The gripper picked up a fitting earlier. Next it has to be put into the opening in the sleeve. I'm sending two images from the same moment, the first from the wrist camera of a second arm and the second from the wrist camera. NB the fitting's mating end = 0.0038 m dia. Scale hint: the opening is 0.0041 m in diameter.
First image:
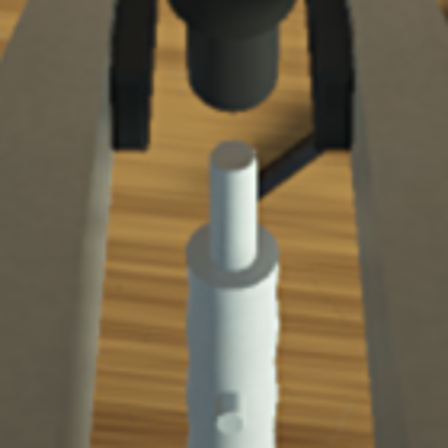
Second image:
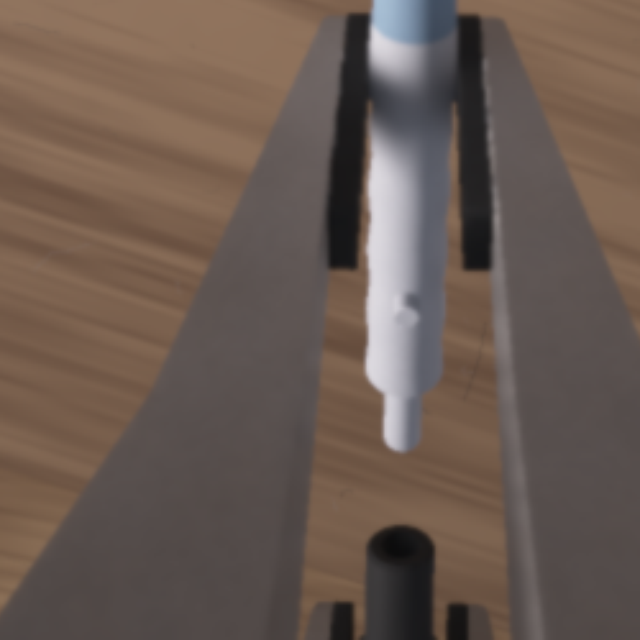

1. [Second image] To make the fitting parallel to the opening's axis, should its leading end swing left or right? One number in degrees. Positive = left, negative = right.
0
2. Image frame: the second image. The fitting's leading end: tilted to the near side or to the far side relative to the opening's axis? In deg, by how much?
19° to the far side
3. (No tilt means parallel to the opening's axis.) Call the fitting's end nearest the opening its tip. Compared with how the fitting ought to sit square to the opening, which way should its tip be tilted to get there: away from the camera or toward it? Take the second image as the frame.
Toward it
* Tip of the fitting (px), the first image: [233, 155]
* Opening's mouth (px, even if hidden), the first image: [232, 73]
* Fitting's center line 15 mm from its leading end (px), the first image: [231, 306]
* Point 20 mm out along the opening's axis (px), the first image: [233, 212]
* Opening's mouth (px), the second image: [400, 544]
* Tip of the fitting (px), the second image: [402, 435]
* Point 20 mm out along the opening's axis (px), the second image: [404, 350]
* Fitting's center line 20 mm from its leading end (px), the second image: [407, 282]
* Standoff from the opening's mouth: 11.3 mm
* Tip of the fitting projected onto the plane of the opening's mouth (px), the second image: [400, 545]
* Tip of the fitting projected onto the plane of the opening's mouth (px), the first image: [232, 74]
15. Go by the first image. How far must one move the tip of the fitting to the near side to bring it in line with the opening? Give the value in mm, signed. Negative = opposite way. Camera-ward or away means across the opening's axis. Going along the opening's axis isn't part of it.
-0.1
